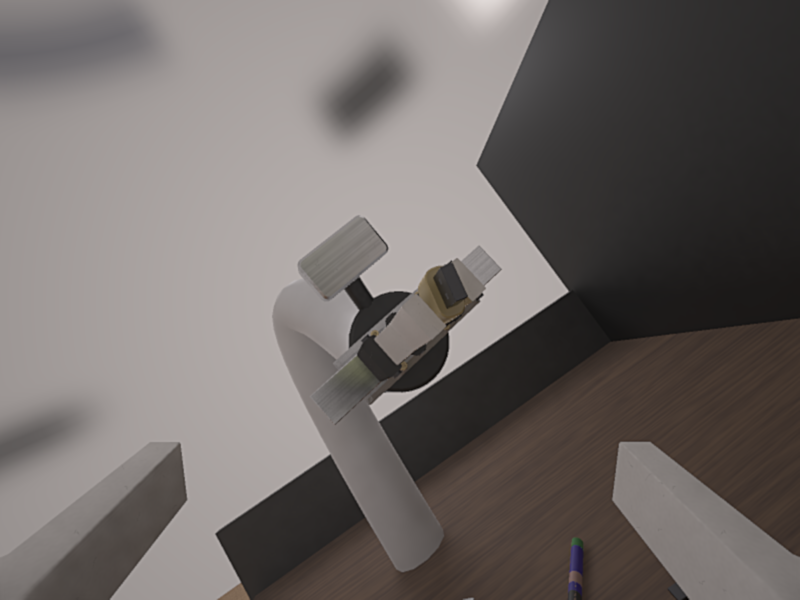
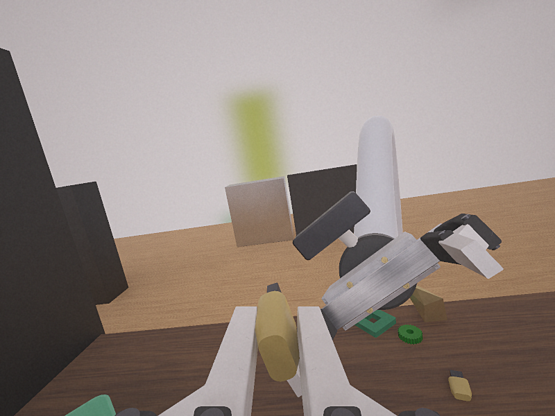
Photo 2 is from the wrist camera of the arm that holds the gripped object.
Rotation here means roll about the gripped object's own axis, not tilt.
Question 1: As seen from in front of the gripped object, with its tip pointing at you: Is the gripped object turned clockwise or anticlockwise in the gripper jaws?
Clockwise
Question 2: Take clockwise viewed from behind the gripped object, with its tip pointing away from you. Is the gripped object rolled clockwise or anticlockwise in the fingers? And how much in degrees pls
20° anticlockwise
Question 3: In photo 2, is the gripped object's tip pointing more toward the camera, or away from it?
Away
